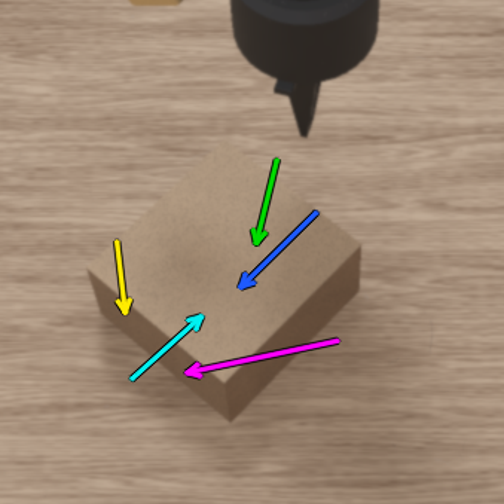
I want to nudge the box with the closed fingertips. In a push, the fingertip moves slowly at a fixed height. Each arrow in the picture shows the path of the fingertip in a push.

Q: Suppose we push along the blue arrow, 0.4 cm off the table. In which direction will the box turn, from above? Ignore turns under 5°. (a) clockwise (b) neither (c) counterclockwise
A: b
